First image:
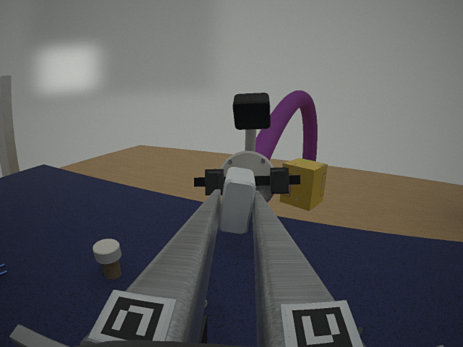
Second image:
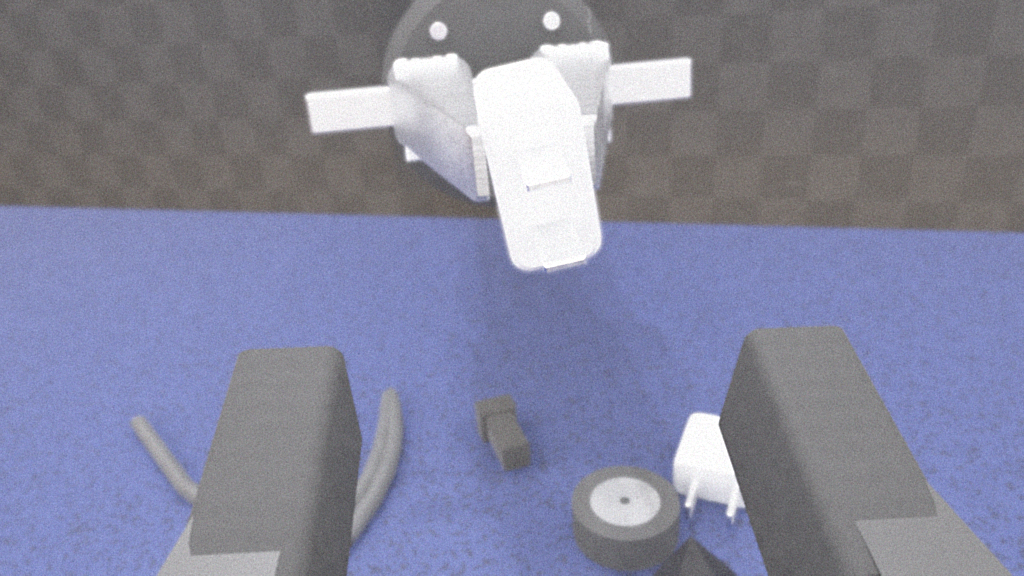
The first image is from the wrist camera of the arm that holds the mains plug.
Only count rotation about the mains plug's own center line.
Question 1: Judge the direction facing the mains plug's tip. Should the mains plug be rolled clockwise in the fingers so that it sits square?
Yes
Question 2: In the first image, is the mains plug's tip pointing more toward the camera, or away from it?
Away
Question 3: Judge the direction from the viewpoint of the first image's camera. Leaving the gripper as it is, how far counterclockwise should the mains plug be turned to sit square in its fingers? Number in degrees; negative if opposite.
7.7
